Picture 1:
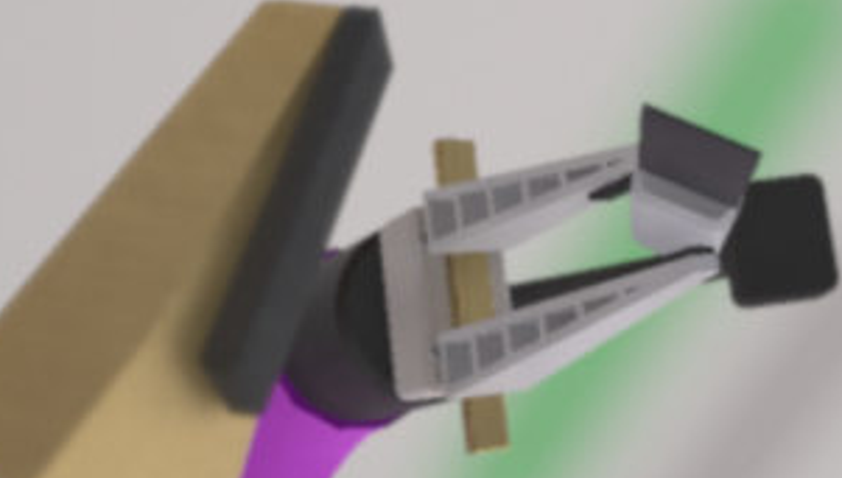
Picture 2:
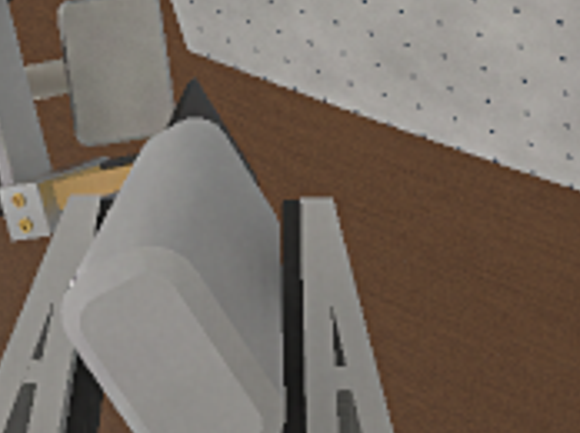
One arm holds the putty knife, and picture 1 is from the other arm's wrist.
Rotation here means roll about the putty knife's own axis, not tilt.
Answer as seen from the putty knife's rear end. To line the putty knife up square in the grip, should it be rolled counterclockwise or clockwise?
clockwise
